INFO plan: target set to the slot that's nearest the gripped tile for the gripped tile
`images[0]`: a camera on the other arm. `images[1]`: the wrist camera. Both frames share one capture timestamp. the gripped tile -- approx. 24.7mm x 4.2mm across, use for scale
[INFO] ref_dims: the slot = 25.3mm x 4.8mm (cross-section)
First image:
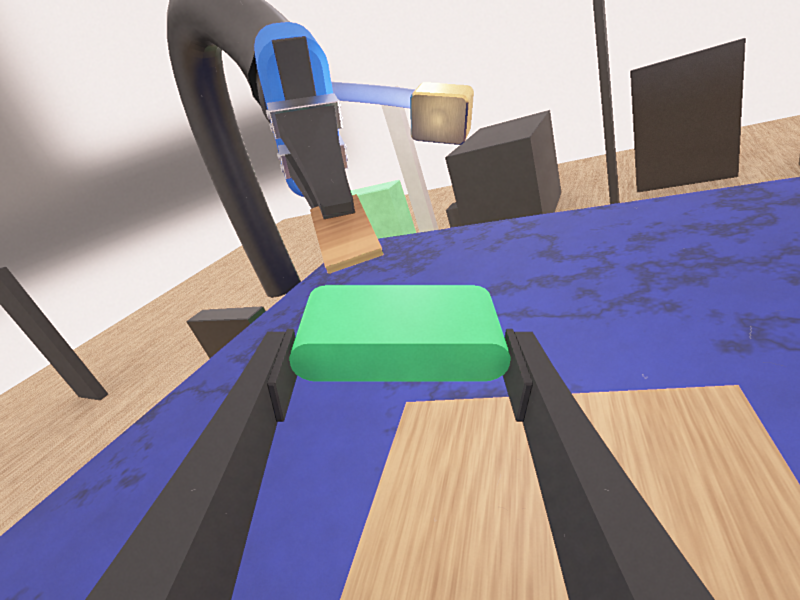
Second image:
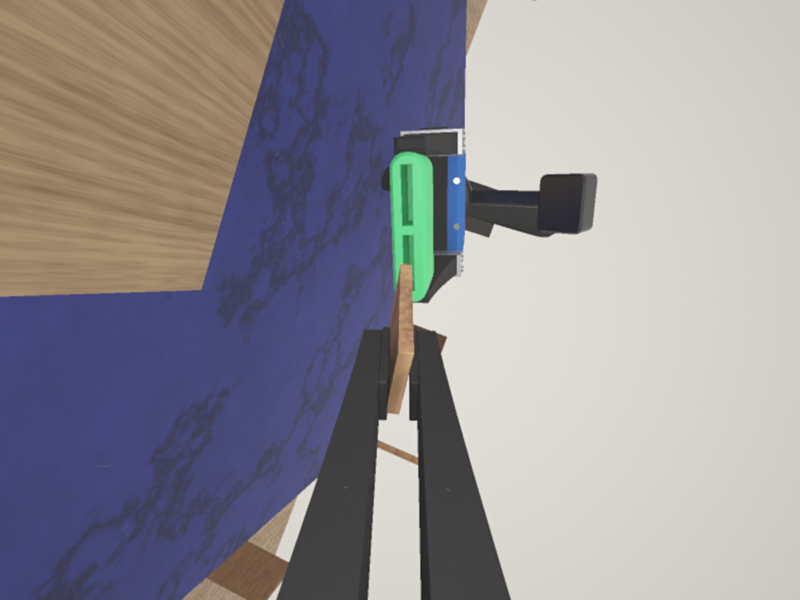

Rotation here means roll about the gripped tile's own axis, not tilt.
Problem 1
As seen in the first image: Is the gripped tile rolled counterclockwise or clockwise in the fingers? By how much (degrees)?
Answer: counterclockwise, 8°
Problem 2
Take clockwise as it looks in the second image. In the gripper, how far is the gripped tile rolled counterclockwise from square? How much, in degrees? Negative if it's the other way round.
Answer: -8
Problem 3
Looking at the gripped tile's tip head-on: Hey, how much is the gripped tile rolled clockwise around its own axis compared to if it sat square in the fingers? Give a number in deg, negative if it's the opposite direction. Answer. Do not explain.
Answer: -8
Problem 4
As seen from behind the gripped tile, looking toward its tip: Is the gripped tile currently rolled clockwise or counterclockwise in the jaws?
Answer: clockwise
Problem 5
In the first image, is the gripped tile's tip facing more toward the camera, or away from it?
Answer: toward
